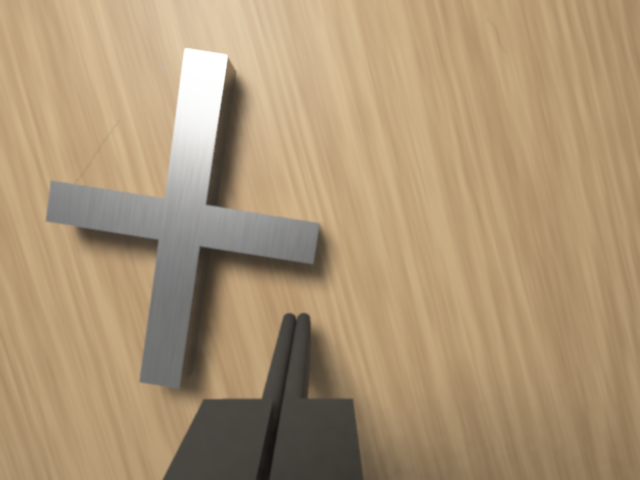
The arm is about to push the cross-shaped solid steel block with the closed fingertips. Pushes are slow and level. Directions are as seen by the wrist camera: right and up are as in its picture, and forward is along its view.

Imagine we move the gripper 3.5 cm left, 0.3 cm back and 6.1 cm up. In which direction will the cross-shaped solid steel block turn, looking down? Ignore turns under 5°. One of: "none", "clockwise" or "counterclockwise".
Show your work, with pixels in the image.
The push goes from (297, 333) to (199, 166).
In the image, it goes mostly up.
The center of mass is at (189, 222).
The push's line passes right of the center of mass.
Pushing up, right of the center of mass, turns it counterclockwise.
Answer: counterclockwise

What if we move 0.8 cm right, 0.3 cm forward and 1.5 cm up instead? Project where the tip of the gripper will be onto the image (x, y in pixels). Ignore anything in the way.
(317, 292)

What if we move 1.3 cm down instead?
(297, 368)

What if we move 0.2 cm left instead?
(291, 333)
